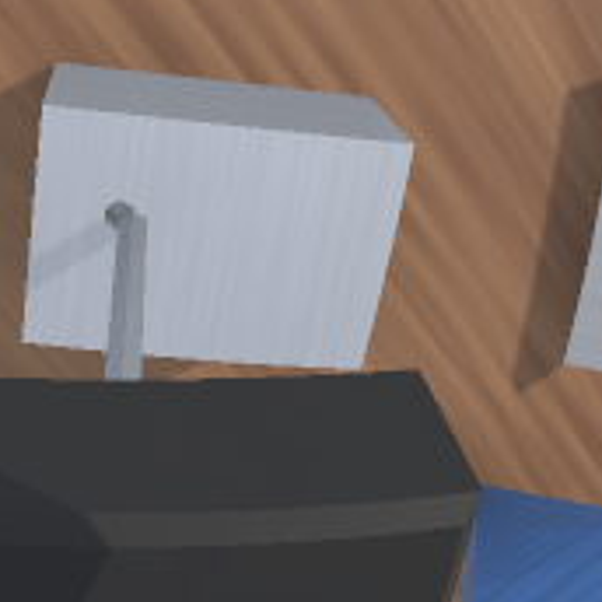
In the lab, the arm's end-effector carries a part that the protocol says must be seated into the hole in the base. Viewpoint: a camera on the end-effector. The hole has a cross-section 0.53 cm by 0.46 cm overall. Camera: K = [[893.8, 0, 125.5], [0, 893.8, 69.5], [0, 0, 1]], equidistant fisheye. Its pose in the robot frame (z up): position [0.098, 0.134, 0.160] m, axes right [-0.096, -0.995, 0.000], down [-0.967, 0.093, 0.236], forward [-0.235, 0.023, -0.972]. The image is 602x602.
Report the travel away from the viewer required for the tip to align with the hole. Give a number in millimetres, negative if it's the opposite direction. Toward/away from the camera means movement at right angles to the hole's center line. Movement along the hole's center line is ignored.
-0.2

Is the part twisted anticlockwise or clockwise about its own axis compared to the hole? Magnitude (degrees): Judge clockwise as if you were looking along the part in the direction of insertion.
Can't tell exactly from this view: somewhere between 10° clockwise and 18° anticlockwise. I'd look again from closer, or from another side.

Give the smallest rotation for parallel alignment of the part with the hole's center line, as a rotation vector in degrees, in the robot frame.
[3, 10, 0]

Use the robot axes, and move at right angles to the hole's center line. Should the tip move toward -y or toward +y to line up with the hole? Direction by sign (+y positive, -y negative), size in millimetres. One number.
2.0

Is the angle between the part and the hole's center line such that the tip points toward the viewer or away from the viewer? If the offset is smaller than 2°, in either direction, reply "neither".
toward

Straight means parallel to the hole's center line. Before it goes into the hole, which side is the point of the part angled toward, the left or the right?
It's angled toward the right.

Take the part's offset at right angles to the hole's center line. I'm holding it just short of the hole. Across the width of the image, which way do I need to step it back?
To the left.

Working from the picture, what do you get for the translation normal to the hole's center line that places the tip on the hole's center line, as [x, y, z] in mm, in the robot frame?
[0.4, 2.0, 0.0]
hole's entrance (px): (119, 215)
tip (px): (132, 223)
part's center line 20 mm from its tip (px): (127, 304)
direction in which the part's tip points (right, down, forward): [0.04, -0.40, 0.91]
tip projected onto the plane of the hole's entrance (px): (132, 216)
